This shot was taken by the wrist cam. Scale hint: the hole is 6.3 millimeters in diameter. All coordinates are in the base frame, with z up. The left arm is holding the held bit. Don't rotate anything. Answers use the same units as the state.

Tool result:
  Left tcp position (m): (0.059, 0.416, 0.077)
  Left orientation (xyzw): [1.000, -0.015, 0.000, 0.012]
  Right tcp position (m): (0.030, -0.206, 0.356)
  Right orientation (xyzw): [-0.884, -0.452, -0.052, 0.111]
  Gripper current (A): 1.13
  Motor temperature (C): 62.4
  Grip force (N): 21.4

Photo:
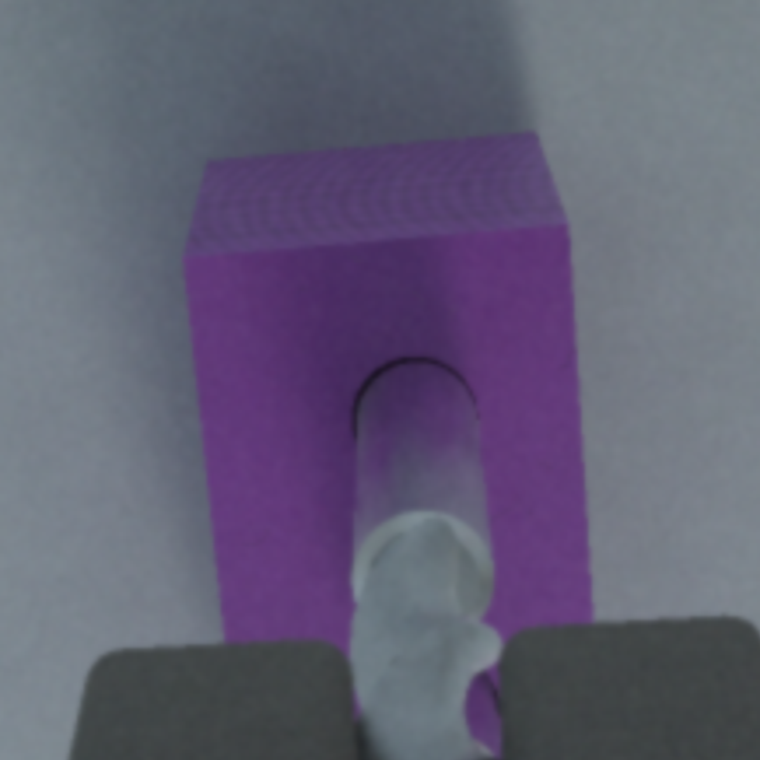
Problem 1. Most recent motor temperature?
62.4 C
